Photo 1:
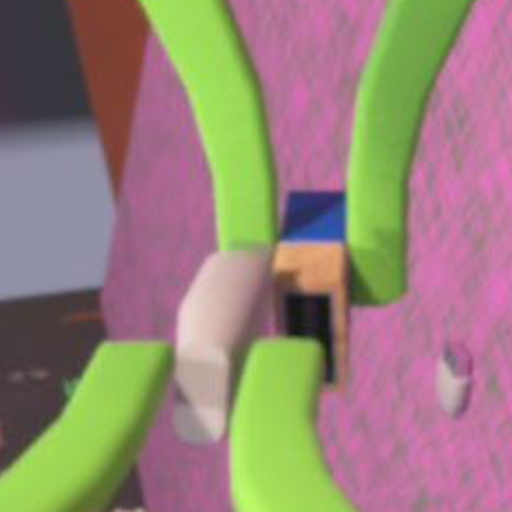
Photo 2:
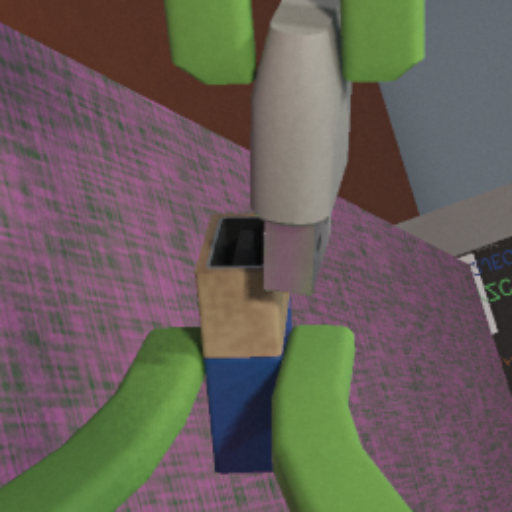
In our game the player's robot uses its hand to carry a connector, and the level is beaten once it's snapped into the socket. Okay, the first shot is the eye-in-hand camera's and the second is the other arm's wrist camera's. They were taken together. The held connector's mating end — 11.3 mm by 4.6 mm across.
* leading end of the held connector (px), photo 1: (250, 288)
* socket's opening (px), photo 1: (309, 339)
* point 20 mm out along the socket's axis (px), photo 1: (299, 443)
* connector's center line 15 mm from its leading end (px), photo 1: (223, 346)
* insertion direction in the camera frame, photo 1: [-0.01, -0.51, 0.86]
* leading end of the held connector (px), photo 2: (298, 262)
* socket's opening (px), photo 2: (242, 241)
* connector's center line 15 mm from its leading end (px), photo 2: (302, 122)
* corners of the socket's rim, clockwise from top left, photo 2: (222, 218), (272, 217), (263, 266), (209, 267)
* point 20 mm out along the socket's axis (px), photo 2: (226, 50)
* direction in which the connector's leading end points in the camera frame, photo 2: [-0.09, 0.83, 0.55]
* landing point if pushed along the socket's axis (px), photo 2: (298, 271)
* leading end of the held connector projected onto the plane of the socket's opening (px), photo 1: (251, 283)
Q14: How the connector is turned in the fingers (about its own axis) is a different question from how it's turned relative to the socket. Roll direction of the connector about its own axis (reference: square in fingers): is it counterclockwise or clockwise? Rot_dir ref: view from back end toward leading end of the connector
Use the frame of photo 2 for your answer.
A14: clockwise
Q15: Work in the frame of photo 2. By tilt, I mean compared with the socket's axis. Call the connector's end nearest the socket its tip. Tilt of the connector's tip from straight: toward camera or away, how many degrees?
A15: Away, 7°
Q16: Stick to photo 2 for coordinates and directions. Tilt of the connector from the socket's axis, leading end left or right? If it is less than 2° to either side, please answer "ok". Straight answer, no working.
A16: left
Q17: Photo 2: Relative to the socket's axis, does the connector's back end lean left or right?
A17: right
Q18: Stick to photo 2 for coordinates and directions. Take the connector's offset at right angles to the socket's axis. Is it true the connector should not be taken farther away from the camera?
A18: No
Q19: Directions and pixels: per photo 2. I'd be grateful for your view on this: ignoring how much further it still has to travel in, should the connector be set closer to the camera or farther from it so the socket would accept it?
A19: farther
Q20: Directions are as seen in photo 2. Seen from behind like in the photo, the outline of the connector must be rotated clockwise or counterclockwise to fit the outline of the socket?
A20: counterclockwise
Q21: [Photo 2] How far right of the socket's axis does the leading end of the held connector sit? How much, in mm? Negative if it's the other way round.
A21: 5.4
